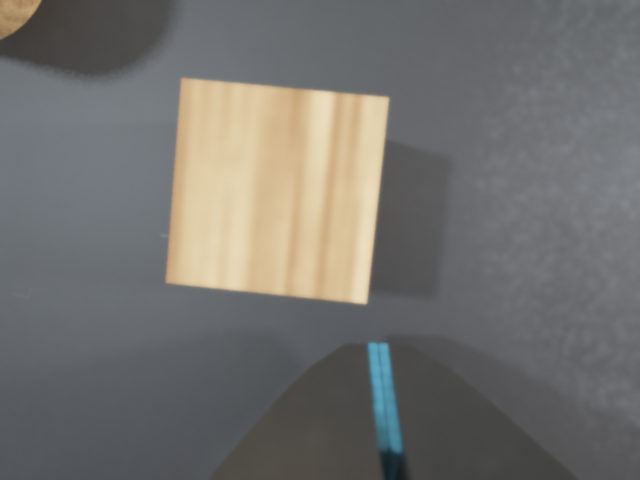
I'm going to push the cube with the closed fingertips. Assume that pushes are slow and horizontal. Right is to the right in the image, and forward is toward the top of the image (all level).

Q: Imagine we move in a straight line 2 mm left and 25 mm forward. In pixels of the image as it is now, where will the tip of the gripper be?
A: [368, 244]

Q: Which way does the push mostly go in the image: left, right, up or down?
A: up

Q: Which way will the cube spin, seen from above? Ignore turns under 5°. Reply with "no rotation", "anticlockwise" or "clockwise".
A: anticlockwise
